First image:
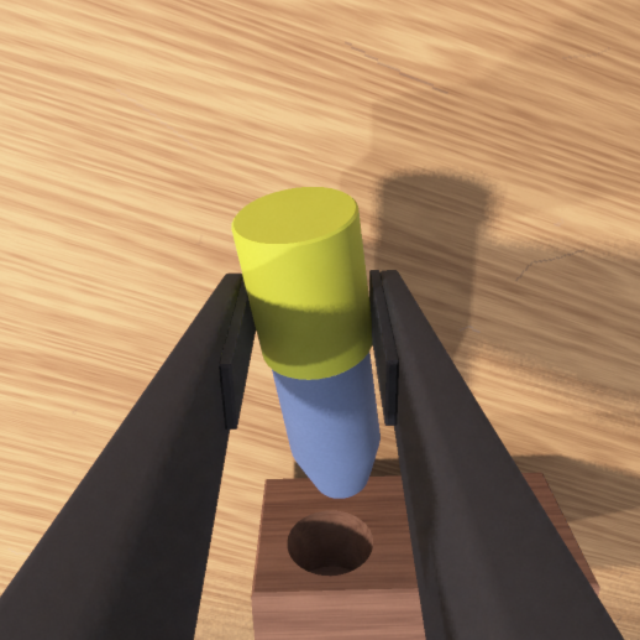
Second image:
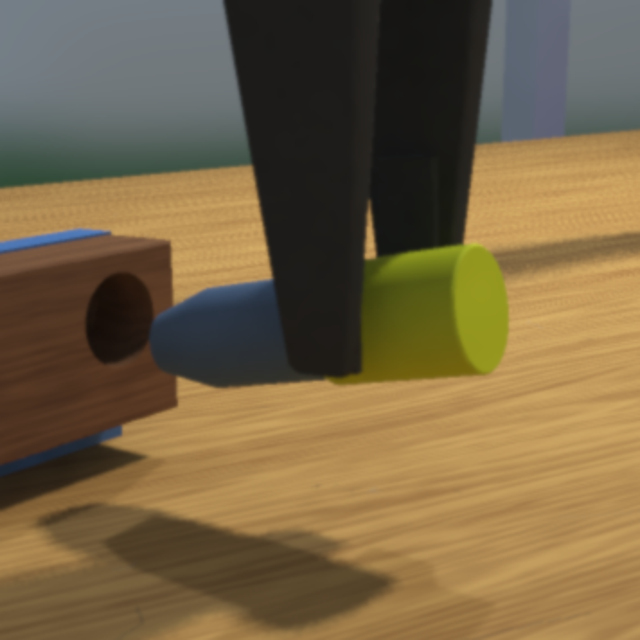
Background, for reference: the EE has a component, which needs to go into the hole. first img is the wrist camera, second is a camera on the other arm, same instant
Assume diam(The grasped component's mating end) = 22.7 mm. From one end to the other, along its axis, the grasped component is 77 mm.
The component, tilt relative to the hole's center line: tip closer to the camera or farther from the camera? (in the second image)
Closer

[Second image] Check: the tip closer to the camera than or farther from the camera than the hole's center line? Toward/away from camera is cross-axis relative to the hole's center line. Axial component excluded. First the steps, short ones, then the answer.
The second image: tip at (169, 343), hole at (120, 320)
The first image: tip at (341, 475), hole at (330, 541)
Let g be the gap along the axis, d the offset away from the second image's camera, and s the offset downward in the second image
s ≈ 3.5 mm
In the second image it looks 12.0 mm out along the axis: 0.71 g + 0.71 d - 0.01 s = 12.0
In the first image it looks 3.4 mm across the axis (right is positive): -0.96 d + 0.29 s = 3.4
Solving: g = 19.4 mm, d = -2.5 mm
So: Closer

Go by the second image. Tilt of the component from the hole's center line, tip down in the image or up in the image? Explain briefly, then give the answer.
Tip at (169, 343)
50 mm back along its center line: (360, 322)
If it were straight, that would be at (347, 372)
The difference has a component of 52.0 px up in the image
At about 4.93 px/mm, that's 52.0 / 4.93 = 10.5 mm
Its back end leans asin(10.5 / 50) = 12° that way, so its tip points down in the image
So: Down

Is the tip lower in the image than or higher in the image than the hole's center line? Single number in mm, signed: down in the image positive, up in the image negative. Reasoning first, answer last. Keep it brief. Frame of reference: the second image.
Tip at (169, 343), hole at (120, 320)
Gap along the axis ≈ 19.4 mm
Pushed straight in, it lands at (110, 333)
Its miss has a component of 14.5 px down in the image
Scale that way ≈ 4.14 px/mm
Offset = 14.5 / 4.14 = 3.5 mm
So: 3.5
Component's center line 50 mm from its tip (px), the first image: (314, 322)
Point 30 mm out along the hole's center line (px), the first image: (328, 448)
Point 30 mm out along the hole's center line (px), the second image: (212, 334)
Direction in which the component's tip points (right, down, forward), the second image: [-0.77, 0.04, 0.64]
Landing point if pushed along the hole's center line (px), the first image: (342, 533)

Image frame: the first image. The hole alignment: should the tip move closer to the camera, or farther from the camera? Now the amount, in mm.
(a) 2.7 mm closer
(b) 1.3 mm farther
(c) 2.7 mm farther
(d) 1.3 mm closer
a

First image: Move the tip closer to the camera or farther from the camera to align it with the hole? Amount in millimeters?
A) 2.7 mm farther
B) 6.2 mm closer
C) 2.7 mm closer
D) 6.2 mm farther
C
